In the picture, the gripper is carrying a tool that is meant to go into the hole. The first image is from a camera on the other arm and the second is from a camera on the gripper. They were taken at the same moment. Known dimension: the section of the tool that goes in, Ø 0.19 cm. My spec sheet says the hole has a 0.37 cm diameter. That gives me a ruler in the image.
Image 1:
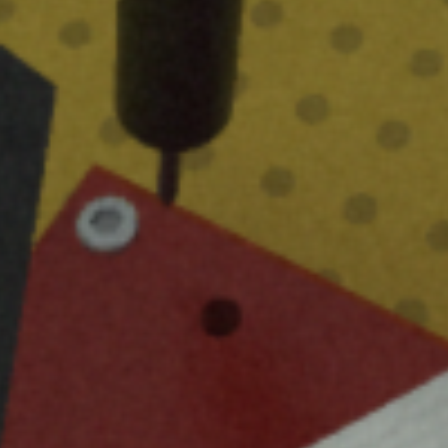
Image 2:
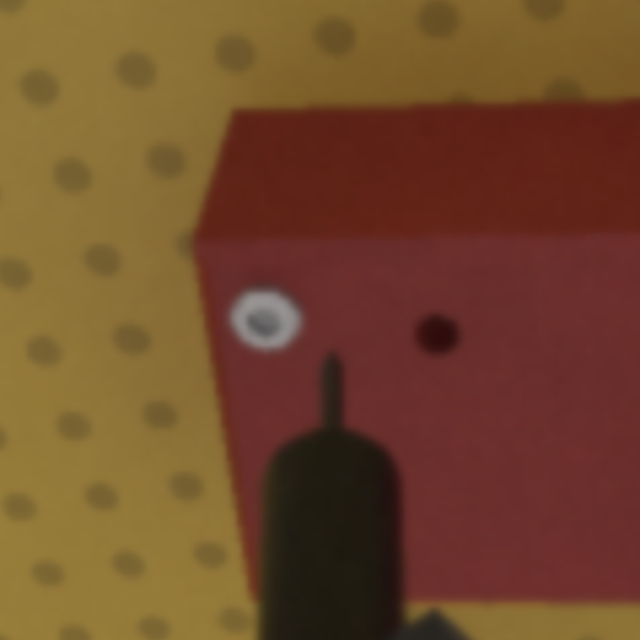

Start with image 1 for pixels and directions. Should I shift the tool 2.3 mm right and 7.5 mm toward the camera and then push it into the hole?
Not yet. Swing the tool's tail end 8 degrees left and 3 degrees away from the camera, pivoting on its tip. Then make that move, and guide it straight in.
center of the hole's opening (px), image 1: [220, 317]
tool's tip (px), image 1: [166, 207]
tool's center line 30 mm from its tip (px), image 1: [179, 17]
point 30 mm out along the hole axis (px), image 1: [180, 136]
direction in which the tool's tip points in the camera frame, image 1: [-0.12, 0.63, 0.77]
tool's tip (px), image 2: [332, 350]
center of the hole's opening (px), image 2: [437, 335]
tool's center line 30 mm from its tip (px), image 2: [331, 597]
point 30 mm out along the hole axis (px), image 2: [395, 595]
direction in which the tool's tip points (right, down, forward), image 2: [0.00, -0.61, 0.79]
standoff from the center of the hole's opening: 7.1 mm
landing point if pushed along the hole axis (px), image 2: [344, 295]
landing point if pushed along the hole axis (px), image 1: [176, 247]
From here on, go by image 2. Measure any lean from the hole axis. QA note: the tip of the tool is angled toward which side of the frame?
Left
